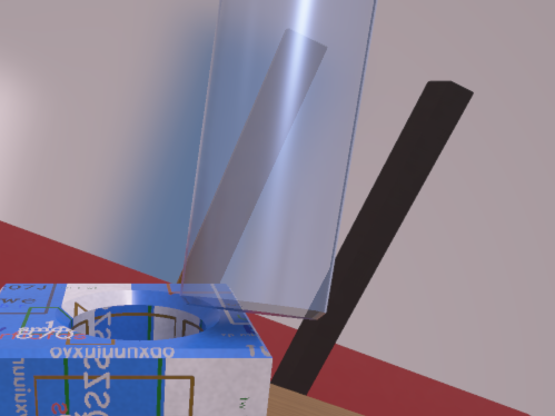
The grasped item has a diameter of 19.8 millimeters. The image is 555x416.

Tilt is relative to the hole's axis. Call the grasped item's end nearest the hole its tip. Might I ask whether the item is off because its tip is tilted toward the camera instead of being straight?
Yes
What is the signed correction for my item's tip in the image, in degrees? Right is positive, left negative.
5°
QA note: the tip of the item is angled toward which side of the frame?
Left
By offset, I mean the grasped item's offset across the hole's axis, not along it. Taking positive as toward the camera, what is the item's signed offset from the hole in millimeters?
+7.8 mm
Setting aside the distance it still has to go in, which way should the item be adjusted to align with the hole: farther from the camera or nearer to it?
Farther
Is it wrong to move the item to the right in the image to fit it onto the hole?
Yes
